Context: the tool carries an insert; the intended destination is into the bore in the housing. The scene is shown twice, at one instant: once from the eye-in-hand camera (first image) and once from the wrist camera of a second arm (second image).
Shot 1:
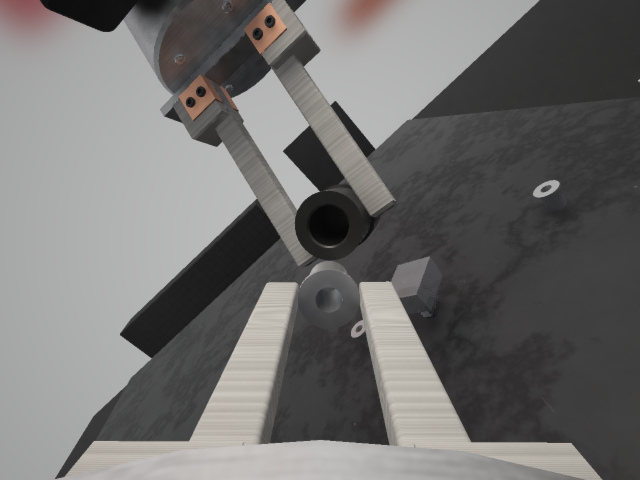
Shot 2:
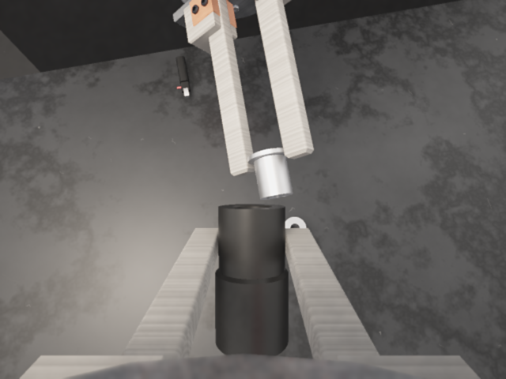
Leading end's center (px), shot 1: (328, 280)
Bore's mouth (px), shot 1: (328, 226)
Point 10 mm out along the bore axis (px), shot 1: (322, 229)
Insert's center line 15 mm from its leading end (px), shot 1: (328, 292)
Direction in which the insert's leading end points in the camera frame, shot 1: [0.02, -0.22, 0.97]
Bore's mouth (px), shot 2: (251, 206)
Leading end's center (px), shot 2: (276, 196)
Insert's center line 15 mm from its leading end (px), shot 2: (271, 168)
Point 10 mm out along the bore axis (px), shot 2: (251, 184)
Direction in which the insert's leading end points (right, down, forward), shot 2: [0.17, 0.98, -0.14]
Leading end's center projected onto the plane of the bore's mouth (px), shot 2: (276, 203)
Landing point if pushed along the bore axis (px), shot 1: (330, 277)
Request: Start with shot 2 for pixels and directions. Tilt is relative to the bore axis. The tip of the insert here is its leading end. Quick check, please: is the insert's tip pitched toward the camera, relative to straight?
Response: Yes
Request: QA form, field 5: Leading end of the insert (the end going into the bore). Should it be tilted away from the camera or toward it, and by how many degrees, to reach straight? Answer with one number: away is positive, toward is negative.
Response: 9.2°
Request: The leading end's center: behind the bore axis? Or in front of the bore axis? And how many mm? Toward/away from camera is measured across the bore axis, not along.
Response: Behind, 19.7 mm
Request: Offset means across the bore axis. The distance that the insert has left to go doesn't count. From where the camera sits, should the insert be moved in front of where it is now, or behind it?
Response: in front
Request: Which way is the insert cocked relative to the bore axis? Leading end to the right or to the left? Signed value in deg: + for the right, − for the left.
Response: 10.1
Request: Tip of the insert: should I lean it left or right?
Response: Left.
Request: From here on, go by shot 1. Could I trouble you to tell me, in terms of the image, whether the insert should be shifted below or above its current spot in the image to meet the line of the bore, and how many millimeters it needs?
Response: Above, 23.1 mm
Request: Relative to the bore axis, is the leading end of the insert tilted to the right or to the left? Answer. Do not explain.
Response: Left
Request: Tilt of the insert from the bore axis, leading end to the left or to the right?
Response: Left
